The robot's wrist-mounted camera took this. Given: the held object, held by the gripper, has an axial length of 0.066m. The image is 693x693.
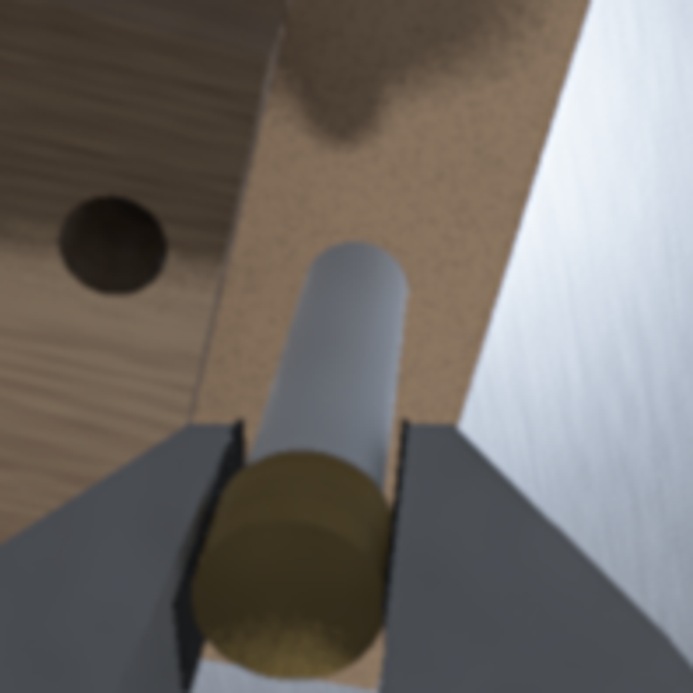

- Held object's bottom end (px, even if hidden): (356, 286)
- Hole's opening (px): (113, 246)
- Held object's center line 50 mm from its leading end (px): (312, 495)
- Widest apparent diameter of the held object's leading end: 92 px
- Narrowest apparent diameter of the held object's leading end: 84 px
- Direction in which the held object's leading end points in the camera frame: [0.01, -0.39, 0.92]
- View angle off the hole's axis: 22°
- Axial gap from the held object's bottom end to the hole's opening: 0.2 cm
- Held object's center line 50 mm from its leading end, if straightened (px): (353, 485)
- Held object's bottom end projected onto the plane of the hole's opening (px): (356, 279)

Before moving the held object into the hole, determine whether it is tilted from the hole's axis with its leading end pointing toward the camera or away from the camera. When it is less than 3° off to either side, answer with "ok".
ok

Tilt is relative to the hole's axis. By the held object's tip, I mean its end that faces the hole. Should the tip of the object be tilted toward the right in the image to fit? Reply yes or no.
no

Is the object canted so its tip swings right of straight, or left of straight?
Right
